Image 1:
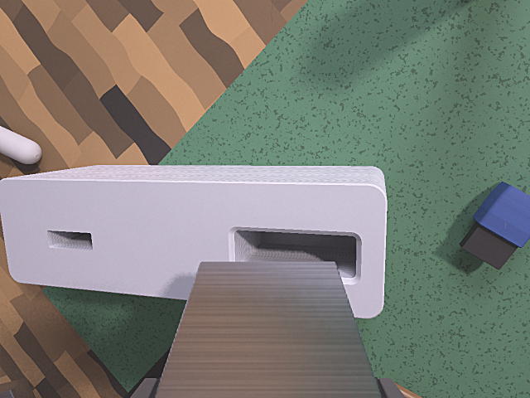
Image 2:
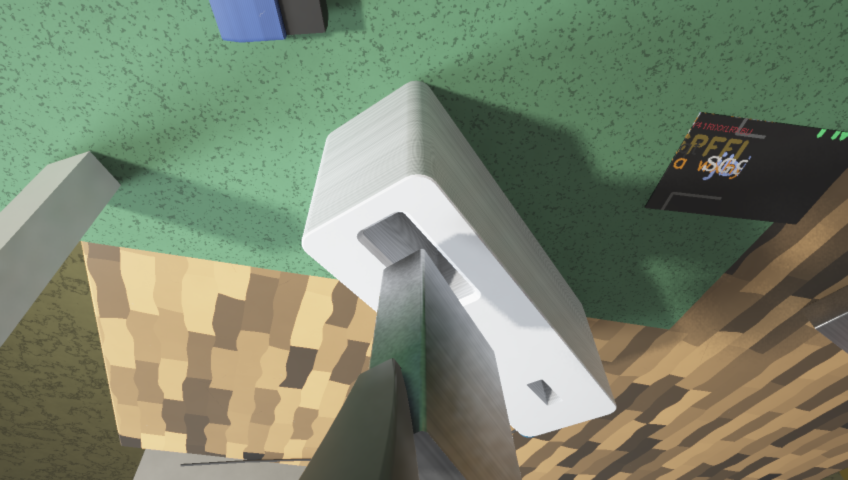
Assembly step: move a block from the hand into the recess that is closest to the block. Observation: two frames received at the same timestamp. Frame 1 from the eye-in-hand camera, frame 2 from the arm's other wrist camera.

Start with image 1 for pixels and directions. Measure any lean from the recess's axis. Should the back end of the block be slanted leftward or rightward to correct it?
It should be slanted leftward.
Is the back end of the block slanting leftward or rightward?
It slants rightward.
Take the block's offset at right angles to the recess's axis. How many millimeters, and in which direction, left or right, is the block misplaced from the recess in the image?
5 mm, left
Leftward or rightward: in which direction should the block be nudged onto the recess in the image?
Rightward
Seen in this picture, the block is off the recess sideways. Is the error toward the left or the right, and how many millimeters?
Toward the left, 5 mm
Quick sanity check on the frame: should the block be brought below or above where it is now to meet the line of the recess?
Above
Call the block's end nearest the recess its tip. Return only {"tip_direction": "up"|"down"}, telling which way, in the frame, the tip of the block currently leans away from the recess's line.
{"tip_direction": "up"}
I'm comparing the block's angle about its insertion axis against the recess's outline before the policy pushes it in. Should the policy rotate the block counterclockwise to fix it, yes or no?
Yes.
